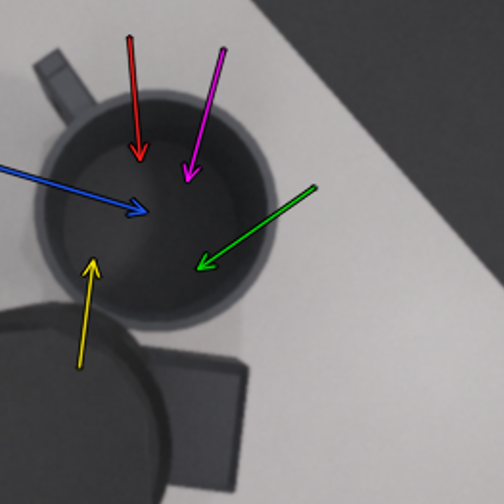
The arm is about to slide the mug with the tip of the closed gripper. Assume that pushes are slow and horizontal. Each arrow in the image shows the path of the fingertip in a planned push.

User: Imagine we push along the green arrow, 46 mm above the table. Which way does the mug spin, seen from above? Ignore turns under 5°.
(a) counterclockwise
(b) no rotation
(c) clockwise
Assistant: c
